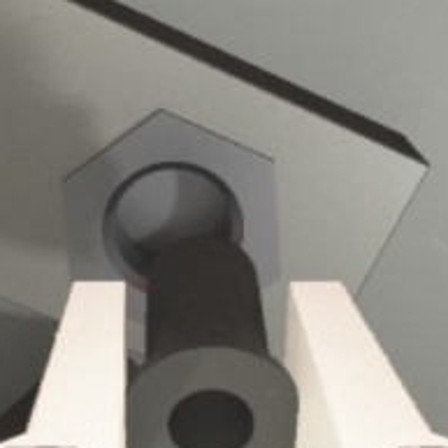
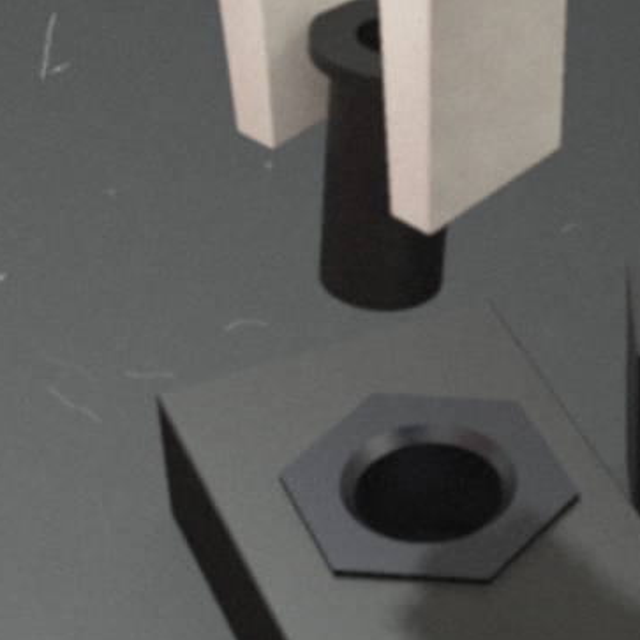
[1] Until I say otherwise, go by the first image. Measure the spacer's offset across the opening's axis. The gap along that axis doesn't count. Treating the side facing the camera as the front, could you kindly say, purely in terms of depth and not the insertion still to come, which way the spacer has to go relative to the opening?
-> Toward the back
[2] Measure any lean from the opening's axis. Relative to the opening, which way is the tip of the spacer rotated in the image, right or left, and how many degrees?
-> Right, 2 degrees
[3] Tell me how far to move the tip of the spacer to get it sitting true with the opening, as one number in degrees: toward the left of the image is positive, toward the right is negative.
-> 2°
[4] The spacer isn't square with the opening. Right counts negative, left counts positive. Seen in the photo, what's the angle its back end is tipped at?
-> 2°
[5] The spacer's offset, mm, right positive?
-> 3.1 mm
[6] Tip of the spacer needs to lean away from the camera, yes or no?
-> Yes
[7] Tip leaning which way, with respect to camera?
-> Toward the camera.
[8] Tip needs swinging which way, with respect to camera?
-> Away from the camera.
